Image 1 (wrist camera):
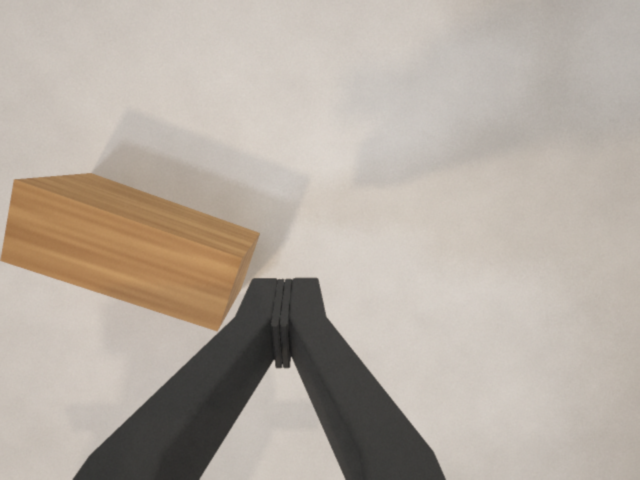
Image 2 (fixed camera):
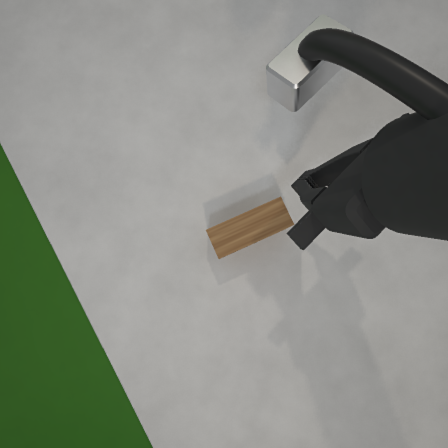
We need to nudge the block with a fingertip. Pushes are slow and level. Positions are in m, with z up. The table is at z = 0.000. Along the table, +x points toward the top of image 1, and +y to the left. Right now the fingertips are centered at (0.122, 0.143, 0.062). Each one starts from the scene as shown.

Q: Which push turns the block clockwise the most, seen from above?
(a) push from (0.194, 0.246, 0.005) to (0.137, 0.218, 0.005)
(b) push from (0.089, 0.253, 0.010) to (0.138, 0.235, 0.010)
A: (b)

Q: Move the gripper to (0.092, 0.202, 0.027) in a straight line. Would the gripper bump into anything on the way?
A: Yes

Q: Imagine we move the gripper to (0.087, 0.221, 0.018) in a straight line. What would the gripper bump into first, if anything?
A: The block

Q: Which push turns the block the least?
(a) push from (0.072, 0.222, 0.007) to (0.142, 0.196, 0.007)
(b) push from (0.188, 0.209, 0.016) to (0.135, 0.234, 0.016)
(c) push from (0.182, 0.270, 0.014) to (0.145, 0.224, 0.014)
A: (c)

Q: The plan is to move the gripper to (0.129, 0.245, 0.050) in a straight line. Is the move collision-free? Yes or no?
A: Yes

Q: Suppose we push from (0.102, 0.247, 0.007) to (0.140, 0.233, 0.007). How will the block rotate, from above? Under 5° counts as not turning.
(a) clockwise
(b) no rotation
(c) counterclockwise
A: a

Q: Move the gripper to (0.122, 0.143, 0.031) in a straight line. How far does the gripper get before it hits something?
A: All the way

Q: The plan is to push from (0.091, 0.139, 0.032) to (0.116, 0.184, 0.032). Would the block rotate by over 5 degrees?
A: No

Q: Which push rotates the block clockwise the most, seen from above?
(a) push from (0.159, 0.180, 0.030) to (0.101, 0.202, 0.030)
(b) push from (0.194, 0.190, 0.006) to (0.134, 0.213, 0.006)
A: (a)

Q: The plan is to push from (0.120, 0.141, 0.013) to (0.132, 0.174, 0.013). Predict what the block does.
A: It slides, and turns counterclockwise by about 5° (seen from above).

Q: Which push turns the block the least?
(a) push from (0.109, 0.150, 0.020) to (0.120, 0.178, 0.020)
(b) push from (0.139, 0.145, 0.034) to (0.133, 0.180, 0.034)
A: (a)
